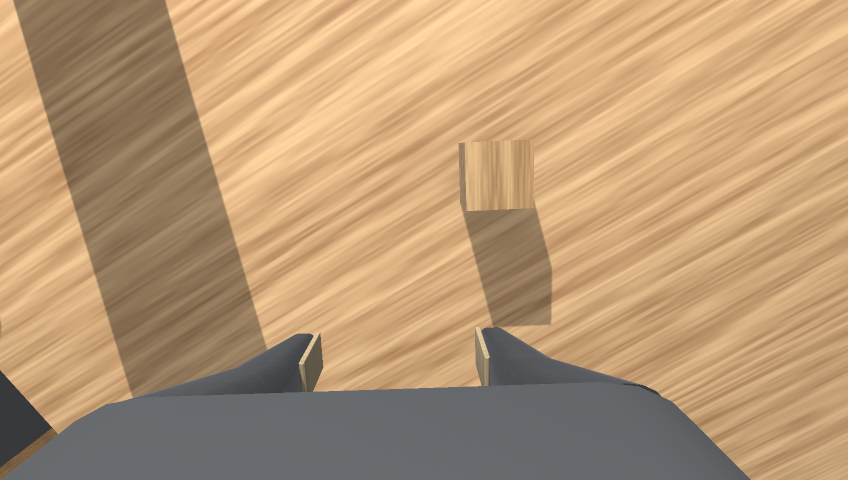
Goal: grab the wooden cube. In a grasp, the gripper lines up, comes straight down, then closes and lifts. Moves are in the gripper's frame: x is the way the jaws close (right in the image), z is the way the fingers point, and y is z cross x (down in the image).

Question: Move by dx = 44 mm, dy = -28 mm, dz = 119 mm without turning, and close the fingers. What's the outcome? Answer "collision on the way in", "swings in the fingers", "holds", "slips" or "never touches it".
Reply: holds

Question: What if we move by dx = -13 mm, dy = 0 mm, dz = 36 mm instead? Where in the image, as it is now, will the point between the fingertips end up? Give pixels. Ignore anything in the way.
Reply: (367, 301)

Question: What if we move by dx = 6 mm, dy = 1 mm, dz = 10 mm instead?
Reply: (422, 333)

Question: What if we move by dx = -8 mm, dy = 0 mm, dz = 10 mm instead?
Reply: (371, 333)
